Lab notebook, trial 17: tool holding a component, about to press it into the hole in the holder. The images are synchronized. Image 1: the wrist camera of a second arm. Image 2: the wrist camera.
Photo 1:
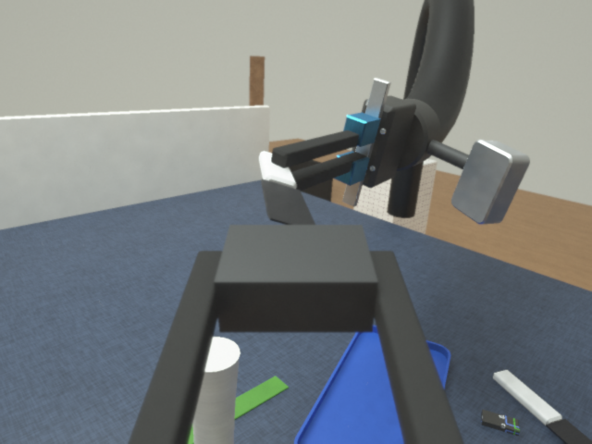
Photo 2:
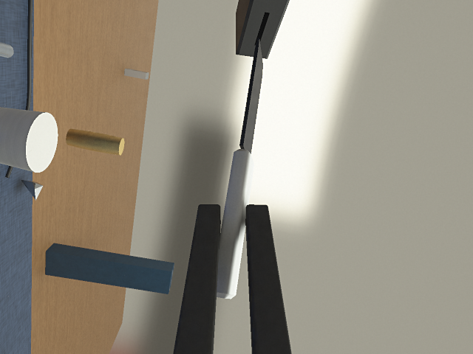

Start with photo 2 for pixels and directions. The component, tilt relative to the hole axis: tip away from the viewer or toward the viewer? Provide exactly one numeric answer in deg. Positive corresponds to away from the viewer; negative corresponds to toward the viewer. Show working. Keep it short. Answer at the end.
If it were straight, the component would be seen about 46° from end-on
It's seen about 51° from end-on
Its rear end leans 51 - 46 = 5° away from the viewer, so its tip points toward the viewer
=> -5
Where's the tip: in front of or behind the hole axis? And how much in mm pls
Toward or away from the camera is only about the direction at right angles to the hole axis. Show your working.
Photo 2: tip at (260, 52), hole at (261, 29)
Photo 1: tip at (293, 225), hole at (290, 244)
Let g be the gap along the axis, d the offset away from photo 2's camera, and s the offset to the right in photo 2
s ≈ -1.1 mm
In photo 2 it looks 11.6 mm out along the axis: 0.68 g + 0.74 d = 11.6
In photo 1 it looks 1.3 mm across the axis (right is positive): -0.97 d + 0.26 s = 1.3
Solving: g = 18.8 mm, d = -1.6 mm
=> 1.6 mm in front
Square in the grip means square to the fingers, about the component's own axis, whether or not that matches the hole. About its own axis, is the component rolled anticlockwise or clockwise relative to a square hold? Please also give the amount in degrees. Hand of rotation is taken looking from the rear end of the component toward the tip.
10° anticlockwise
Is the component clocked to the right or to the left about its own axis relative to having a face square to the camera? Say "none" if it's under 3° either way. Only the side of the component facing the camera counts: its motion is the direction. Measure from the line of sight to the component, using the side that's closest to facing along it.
left
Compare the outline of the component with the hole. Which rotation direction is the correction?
Clockwise
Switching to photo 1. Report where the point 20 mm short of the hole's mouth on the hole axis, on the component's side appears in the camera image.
(291, 221)
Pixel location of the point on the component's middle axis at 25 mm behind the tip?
(287, 207)
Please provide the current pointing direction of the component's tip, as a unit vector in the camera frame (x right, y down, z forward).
[0.13, 0.36, -0.92]
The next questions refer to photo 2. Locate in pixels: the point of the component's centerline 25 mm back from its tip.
(254, 89)
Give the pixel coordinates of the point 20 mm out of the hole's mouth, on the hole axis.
(262, 55)
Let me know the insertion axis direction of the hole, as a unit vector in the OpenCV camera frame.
[0.00, -0.91, 0.41]
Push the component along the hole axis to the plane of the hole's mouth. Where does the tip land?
(259, 27)
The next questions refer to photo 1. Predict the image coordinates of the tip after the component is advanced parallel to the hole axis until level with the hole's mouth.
(293, 247)
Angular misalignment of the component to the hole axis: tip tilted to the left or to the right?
right
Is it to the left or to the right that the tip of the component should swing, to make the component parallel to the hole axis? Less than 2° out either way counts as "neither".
left
